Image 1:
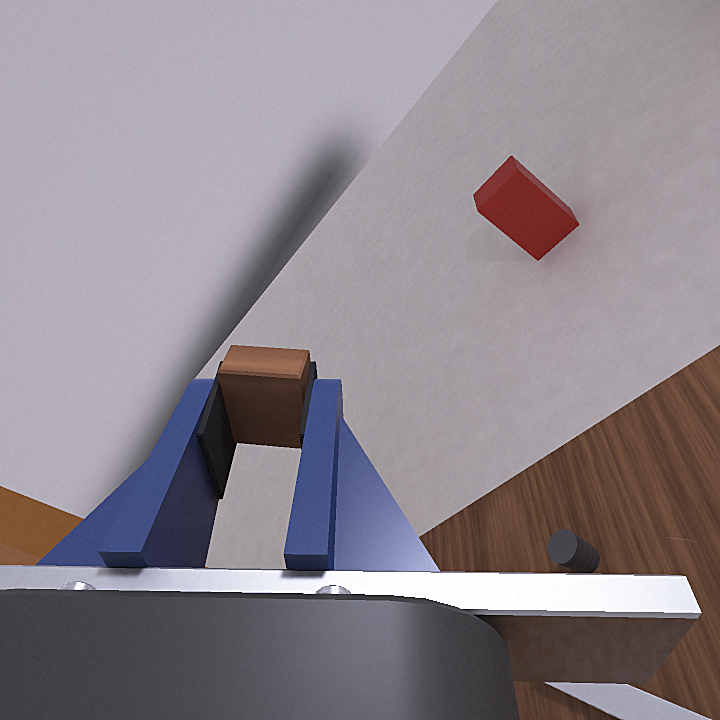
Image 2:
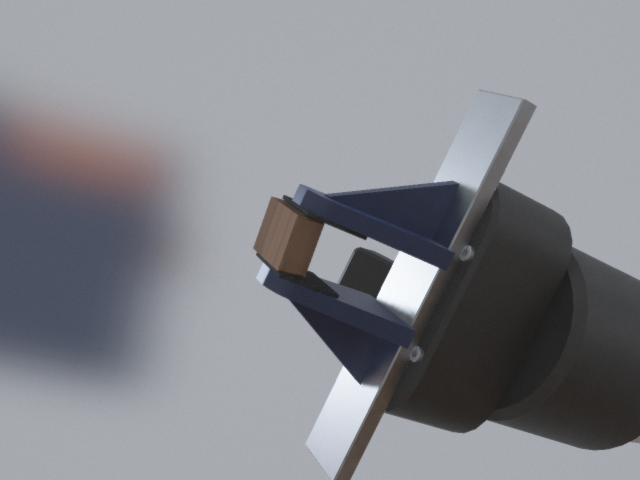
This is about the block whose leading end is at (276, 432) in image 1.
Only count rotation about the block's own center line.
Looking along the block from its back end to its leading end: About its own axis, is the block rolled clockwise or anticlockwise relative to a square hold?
Clockwise

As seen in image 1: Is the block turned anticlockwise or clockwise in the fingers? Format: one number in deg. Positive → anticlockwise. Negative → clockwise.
-6.1

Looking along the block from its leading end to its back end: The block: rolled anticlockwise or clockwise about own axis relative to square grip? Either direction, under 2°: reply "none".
Anticlockwise

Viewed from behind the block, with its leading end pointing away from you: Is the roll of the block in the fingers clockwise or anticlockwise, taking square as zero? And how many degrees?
6.1° clockwise

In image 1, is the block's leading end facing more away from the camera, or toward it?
Away
